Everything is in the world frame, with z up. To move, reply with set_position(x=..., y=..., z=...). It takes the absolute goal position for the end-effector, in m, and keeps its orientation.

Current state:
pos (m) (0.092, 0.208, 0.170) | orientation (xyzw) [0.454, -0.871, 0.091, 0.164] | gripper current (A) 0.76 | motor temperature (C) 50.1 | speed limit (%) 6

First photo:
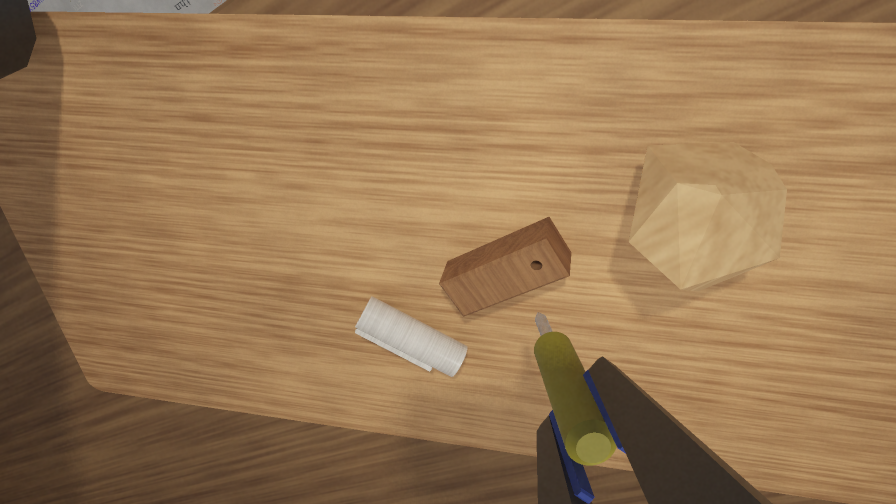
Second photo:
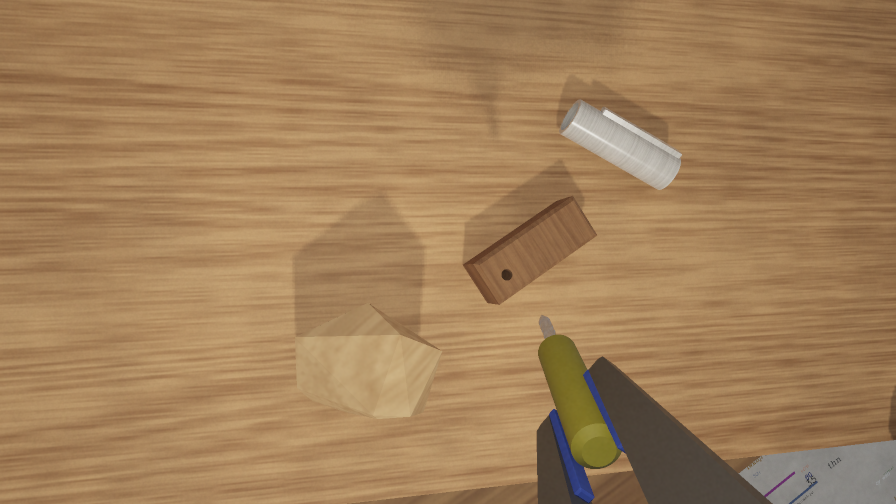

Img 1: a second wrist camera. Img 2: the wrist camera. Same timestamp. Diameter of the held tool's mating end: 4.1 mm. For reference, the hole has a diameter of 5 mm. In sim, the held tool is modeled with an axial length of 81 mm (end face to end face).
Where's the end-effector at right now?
(0.092, 0.208, 0.170)
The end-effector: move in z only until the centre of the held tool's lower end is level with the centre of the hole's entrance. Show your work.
Now at (0.092, 0.208, 0.170)
Move by (0.000, 0.000, -0.050)
x: 0.092 + 0.000 = 0.092
y: 0.208 + 0.000 = 0.208
z: 0.170 - 0.050 = 0.120
Answer: set_position(x=0.092, y=0.208, z=0.120)
